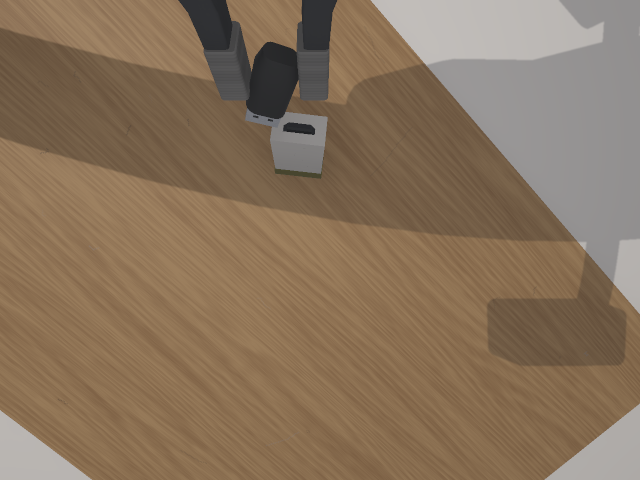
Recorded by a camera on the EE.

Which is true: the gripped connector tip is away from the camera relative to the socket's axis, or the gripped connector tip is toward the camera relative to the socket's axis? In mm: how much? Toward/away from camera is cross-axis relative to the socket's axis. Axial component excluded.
3.0 mm away
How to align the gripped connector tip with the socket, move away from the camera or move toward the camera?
toward
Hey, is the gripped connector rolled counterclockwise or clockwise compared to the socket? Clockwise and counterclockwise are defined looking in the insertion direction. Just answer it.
counterclockwise
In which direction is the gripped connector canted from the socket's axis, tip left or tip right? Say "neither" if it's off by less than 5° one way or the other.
left
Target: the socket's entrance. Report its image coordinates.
(299, 128)
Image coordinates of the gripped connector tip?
(261, 120)
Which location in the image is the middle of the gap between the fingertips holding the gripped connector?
(275, 85)
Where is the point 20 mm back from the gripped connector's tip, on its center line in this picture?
(271, 88)
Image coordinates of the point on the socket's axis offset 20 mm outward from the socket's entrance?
(298, 98)
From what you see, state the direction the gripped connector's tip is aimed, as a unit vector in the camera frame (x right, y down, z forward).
[-0.35, 0.25, 0.90]
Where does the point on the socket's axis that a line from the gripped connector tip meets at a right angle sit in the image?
(299, 123)
